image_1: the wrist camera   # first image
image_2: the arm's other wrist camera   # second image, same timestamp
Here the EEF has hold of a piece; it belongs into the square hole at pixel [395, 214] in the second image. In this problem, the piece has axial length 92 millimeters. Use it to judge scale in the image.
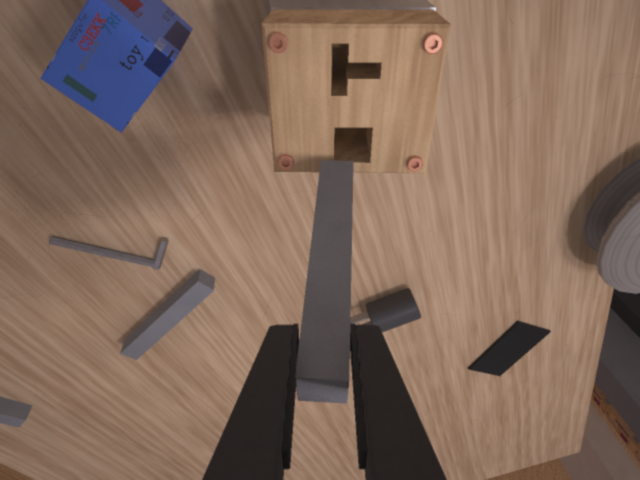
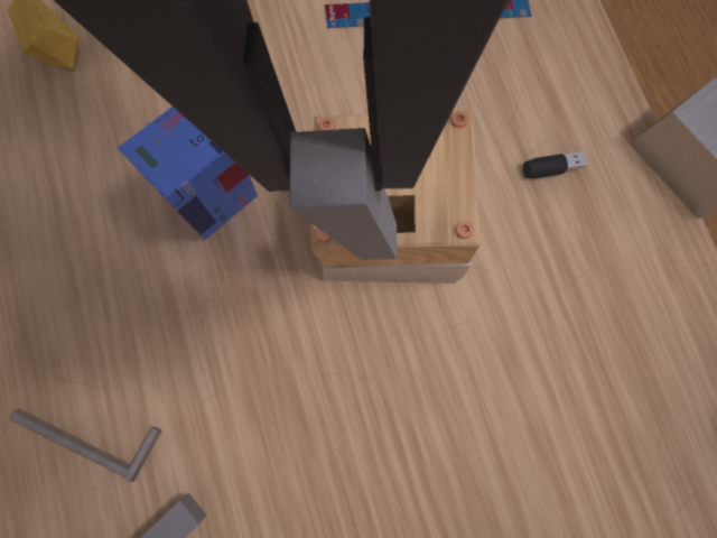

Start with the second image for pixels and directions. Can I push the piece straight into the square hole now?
Not yet. Tilt the piece's tail end 3° to the right and 7° further from the camera, pivoting on its leading end. Move the piece 7.5 mm to the right and 10.5 mm further from the camera. Then guide it straight in.
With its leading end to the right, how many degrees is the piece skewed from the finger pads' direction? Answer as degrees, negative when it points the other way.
4
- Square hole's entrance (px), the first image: (352, 145)
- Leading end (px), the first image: (336, 173)
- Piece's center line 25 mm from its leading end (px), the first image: (334, 214)
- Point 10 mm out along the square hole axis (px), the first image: (353, 156)
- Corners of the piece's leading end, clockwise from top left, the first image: (320, 159), (353, 160), (352, 187), (321, 186)
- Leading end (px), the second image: (378, 242)
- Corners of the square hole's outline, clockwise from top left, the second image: (375, 196), (414, 194), (415, 232), (375, 233)
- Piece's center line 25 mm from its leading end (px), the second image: (371, 231)
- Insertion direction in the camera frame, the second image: [0.09, 0.20, 0.97]
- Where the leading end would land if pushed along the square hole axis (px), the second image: (379, 243)
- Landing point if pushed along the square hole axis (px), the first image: (336, 171)
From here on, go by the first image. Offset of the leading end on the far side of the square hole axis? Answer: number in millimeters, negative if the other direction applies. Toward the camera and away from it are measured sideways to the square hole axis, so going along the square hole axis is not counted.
11.1
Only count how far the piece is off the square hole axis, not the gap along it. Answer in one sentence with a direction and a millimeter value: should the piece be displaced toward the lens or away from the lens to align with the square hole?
It should be displaced 11.1 mm toward the lens.
